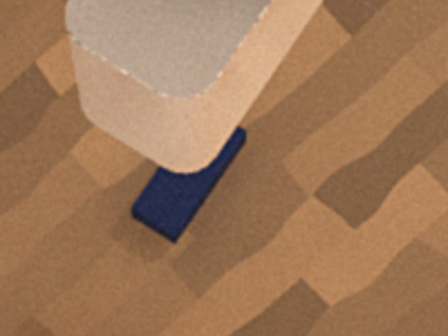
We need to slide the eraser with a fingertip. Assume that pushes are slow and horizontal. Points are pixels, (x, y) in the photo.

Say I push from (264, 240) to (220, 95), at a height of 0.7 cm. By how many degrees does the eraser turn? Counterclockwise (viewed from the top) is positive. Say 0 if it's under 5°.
32

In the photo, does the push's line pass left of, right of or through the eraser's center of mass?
Right of it
